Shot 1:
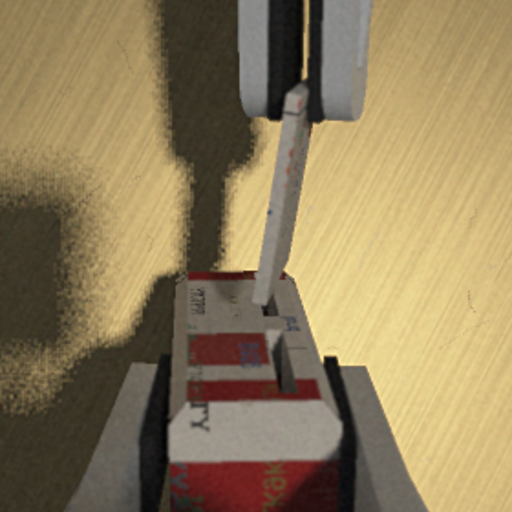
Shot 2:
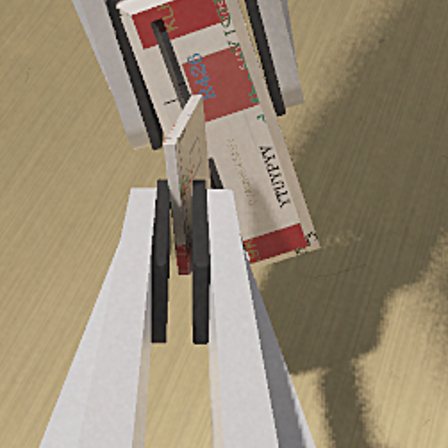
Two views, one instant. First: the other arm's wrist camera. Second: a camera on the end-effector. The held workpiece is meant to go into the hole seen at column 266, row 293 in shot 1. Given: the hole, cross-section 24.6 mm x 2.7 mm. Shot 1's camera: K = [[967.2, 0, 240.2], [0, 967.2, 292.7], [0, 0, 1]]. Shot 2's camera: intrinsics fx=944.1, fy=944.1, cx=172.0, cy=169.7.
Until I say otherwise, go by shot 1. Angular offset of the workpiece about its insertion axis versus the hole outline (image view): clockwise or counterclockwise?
clockwise

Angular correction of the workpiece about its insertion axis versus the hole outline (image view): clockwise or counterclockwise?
counterclockwise

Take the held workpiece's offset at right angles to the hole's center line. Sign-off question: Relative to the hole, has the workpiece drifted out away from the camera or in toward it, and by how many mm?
In toward the camera, 16.1 mm

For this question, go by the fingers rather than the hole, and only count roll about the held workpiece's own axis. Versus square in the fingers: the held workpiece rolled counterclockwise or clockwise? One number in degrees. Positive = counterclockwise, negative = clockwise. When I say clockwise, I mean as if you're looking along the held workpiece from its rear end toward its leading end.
7

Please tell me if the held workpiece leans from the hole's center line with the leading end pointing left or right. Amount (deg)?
8° left

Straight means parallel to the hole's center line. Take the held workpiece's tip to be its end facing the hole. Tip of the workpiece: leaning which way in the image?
Left

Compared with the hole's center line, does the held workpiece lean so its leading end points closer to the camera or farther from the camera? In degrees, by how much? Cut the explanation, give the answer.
1° farther
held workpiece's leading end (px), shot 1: (271, 281)
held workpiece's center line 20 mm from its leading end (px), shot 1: (292, 161)
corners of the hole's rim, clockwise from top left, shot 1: (254, 272), (268, 272), (279, 316), (263, 316)
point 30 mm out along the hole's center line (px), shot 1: (269, 127)
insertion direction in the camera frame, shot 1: [-0.01, 0.95, 0.32]
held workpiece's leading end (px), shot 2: (202, 153)
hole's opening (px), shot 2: (225, 211)
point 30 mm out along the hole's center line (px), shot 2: (230, 269)
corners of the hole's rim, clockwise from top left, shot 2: (200, 161), (212, 157), (249, 259), (237, 263)
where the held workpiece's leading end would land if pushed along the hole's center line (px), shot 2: (202, 142)
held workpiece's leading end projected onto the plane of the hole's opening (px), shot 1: (270, 324)

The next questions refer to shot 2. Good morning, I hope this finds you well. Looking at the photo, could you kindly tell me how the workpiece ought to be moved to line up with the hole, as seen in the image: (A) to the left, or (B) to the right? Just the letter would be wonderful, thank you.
B

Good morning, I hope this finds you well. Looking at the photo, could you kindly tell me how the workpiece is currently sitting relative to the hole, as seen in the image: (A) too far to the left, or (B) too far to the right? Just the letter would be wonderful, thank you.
A
